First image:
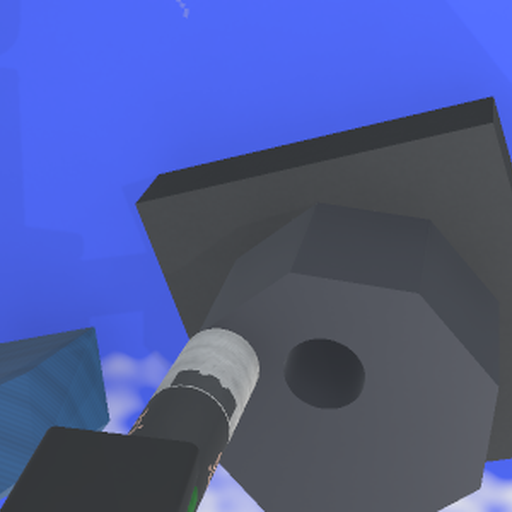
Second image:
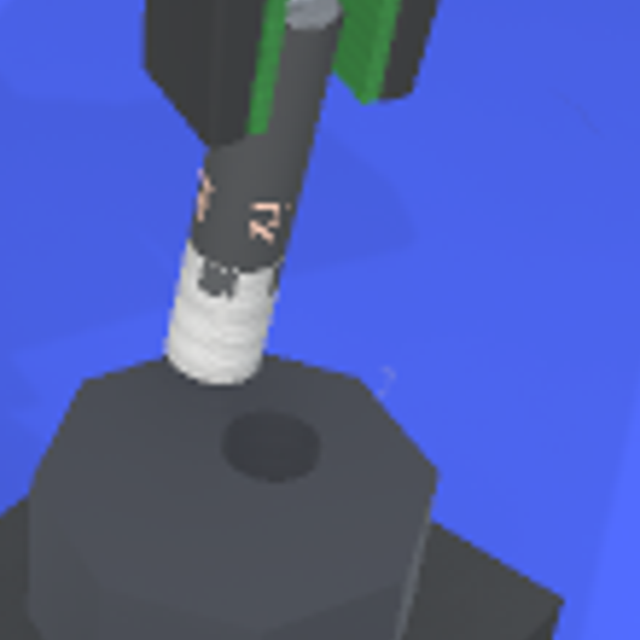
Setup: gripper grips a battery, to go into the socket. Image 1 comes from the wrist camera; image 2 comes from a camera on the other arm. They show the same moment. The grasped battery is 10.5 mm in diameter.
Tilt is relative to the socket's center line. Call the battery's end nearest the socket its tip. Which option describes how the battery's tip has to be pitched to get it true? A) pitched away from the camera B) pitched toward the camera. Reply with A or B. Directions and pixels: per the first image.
B

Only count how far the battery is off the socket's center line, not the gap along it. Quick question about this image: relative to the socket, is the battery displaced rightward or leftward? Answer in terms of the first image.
It's displaced leftward.

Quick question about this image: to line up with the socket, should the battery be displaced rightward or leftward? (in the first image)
It should be displaced rightward.

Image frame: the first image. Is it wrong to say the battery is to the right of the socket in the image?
Yes
